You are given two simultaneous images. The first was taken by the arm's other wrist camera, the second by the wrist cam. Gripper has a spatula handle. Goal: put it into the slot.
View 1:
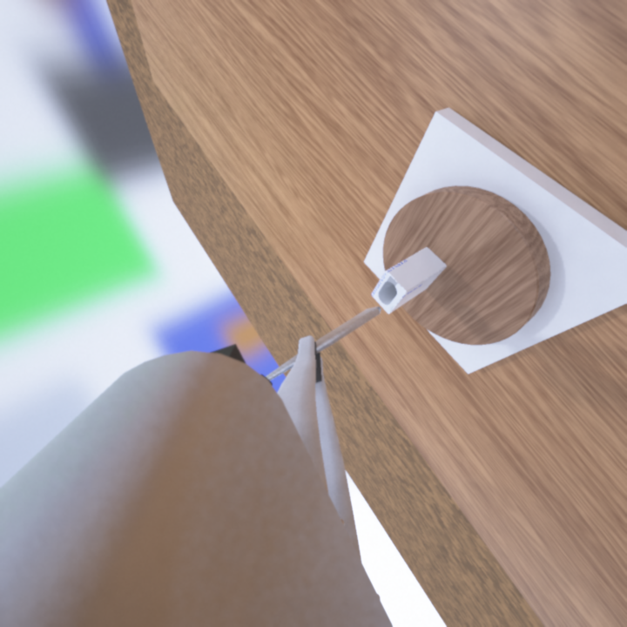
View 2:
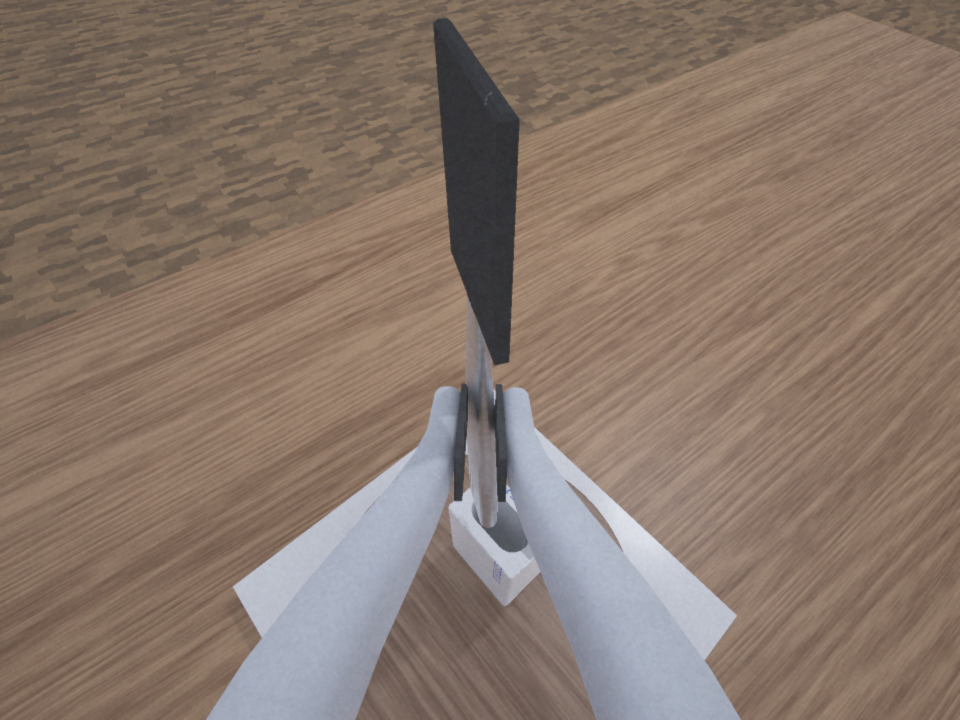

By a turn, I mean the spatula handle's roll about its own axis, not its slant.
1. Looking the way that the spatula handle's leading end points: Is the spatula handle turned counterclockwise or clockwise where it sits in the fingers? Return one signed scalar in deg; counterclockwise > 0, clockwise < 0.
16
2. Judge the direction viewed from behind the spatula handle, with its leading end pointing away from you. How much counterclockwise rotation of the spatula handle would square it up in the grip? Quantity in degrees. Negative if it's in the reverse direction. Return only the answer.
-16
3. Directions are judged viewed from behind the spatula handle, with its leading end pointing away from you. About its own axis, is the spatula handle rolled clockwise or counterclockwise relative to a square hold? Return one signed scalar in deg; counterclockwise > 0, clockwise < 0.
16
